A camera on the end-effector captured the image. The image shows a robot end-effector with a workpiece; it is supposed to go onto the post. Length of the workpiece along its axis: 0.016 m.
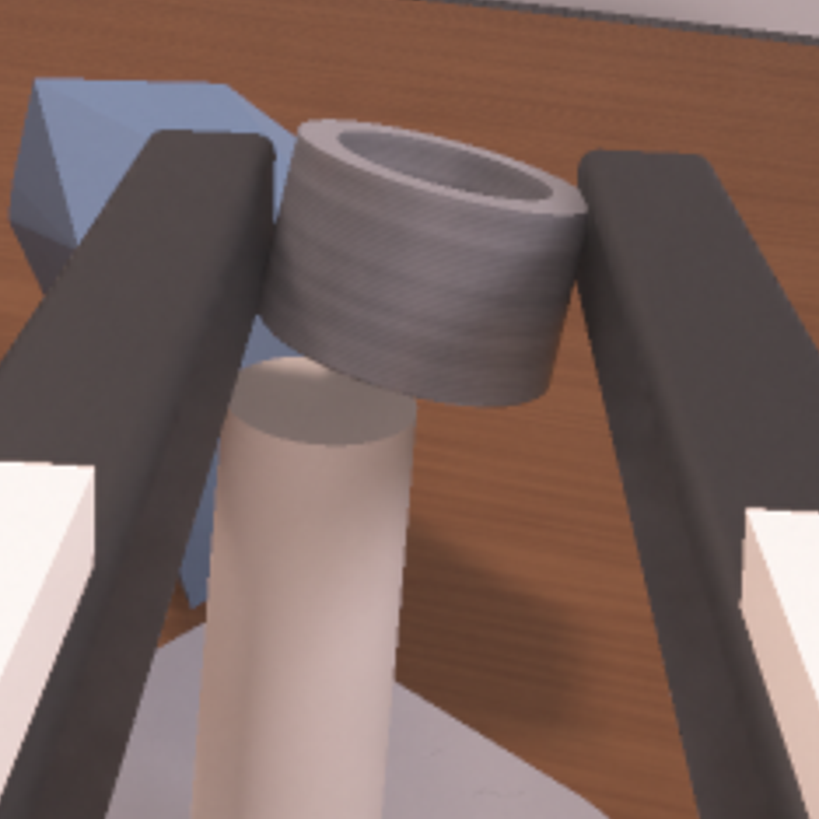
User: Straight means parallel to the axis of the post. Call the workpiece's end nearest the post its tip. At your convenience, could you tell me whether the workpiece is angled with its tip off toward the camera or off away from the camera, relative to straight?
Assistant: Toward
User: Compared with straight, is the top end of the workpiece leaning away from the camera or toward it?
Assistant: Away
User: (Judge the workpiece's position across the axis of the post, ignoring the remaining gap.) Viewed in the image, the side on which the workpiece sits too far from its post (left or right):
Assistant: Right
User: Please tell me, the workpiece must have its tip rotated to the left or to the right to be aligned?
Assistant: To the right.
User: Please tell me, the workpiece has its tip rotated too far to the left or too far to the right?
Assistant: Too far to the left.
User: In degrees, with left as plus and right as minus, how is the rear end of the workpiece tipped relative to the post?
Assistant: -9°
